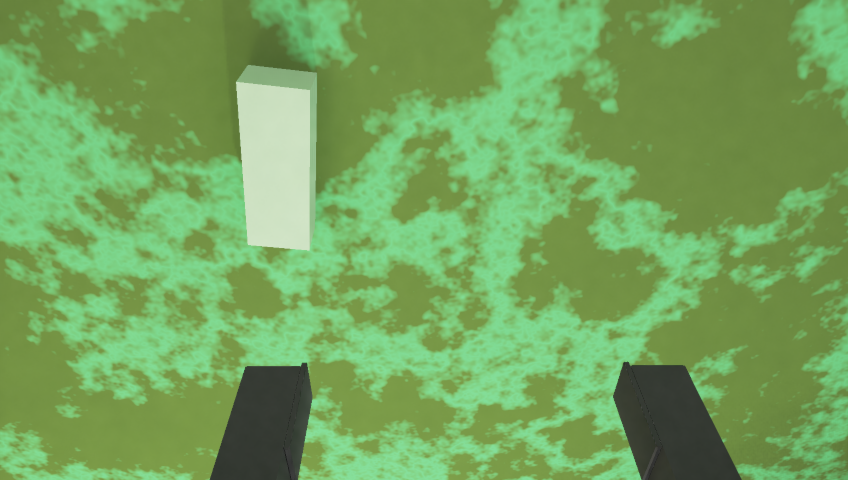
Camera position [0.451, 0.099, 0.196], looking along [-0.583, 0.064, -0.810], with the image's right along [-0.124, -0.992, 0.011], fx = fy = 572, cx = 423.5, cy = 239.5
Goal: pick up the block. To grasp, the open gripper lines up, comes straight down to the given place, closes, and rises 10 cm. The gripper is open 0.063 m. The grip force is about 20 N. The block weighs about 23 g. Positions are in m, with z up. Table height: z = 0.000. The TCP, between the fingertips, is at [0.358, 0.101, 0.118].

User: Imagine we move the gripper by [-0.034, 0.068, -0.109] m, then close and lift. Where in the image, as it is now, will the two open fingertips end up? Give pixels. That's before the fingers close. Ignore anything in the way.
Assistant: [206, 237] and [363, 237]

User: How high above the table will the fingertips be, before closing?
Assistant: 0.009 m

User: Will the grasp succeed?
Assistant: Yes

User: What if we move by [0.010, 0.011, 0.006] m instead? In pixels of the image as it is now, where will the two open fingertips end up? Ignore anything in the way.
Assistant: [237, 377] and [573, 376]

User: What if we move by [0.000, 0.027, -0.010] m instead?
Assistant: [198, 354] and [483, 353]

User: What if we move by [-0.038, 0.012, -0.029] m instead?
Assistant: [316, 390] and [537, 389]

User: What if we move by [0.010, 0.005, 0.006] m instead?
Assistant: [268, 373] and [605, 372]

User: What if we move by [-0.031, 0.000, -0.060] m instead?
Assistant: [361, 295] and [557, 295]
